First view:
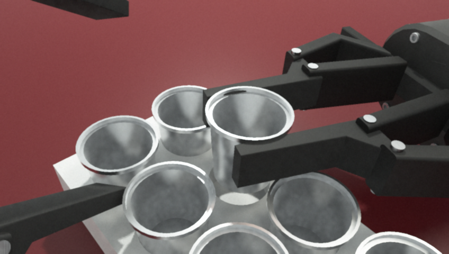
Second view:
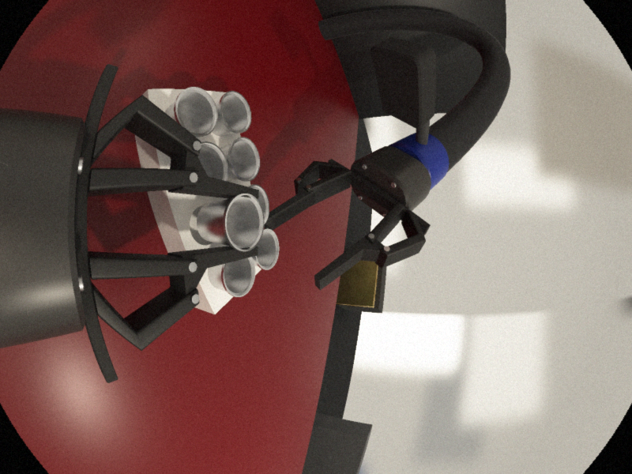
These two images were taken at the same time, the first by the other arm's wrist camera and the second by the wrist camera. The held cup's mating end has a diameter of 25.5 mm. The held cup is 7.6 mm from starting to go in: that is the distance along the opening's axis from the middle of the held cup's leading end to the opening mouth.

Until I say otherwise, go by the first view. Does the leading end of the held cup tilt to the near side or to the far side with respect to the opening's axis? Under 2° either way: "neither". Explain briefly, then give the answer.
If it were straight, the held cup would be seen about 41° from end-on
It's seen about 44° from end-on
Its back end leans 44 - 41 = 3° to the far side, so its leading end points to the near side
So: near side
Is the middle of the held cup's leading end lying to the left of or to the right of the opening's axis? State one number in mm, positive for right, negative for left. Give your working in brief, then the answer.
Leading end at (242, 170), opening at (239, 179)
Gap along the axis ≈ 7.6 mm
Pushed straight in, it lands at (241, 181)
Its miss has a component of 2.6 px right
Scale that way ≈ 2.23 px/mm
Offset = 2.6 / 2.23 = 1.2 mm
So: 1.2
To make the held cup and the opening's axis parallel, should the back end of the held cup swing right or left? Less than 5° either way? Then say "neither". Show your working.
Leading end at (242, 170)
30 mm back along its center line: (249, 115)
If it were straight, that would be at (248, 118)
The difference has a component of 0.6 px right
At about 2.65 px/mm, that's 0.6 / 2.65 = 0.2 mm
Its back end leans asin(0.2 / 30) = 0° that way
So: neither
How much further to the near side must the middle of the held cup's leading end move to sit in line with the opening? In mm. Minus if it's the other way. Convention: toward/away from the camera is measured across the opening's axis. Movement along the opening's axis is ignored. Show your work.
The first view: leading end at (242, 170), opening at (239, 179)
The second view: leading end at (211, 222), opening at (205, 225)
Let g be the gap along the axis, d the offset away from the first view's camera, and s the offset to the right in the first view
s ≈ 1.2 mm
In the first view it looks 3.9 mm out along the axis: 0.64 g + 0.77 d = 3.9
In the second view it looks 4.4 mm out along the axis: 0.62 g - 0.37 d - 0.69 s = 4.4
Solving: g = 7.7 mm, d = -1.3 mm
So: -1.3
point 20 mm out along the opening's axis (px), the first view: (242, 148)
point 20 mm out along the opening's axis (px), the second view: (224, 224)
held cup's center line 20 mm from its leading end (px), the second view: (231, 222)
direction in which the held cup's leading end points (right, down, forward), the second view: [-0.91, -0.04, 0.42]
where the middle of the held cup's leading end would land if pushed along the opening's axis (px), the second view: (205, 222)
